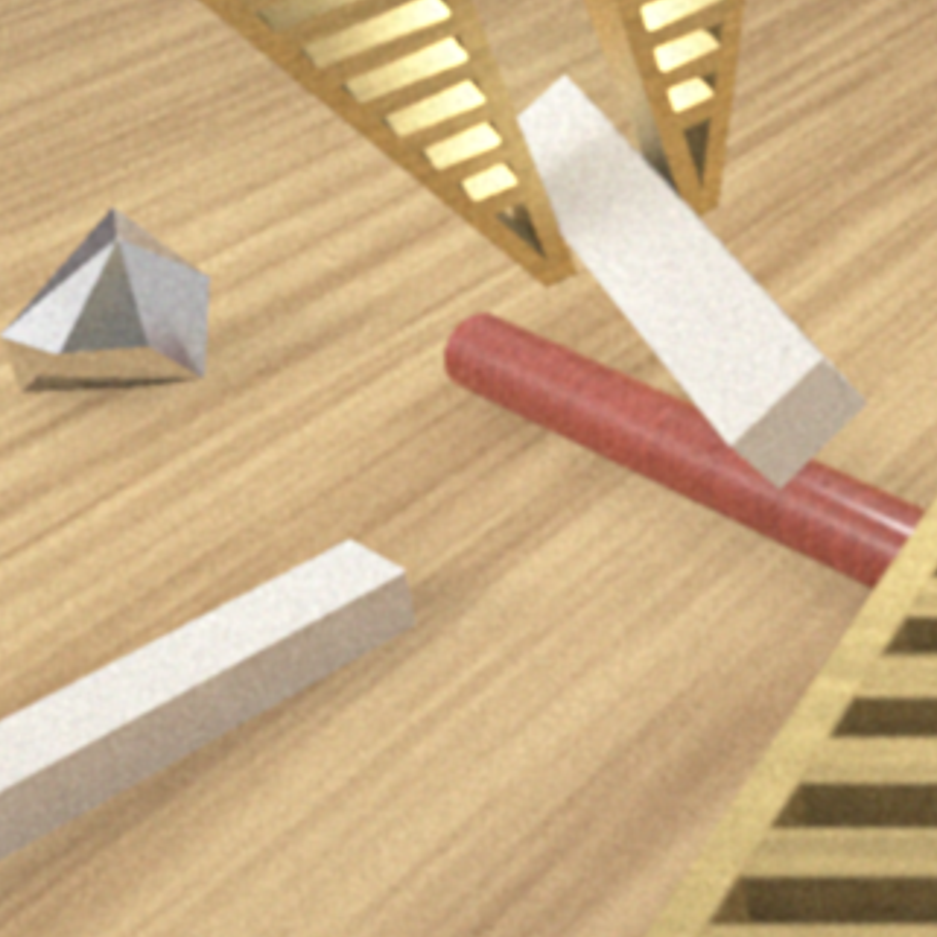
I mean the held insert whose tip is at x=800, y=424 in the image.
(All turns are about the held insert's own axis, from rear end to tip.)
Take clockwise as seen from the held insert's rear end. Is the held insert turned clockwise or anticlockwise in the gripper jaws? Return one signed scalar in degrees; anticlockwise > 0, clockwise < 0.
-22
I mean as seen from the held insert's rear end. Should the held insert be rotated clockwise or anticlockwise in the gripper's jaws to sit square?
anticlockwise
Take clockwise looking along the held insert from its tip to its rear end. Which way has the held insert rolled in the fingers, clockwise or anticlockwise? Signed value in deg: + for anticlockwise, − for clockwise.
22
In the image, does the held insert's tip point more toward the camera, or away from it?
toward
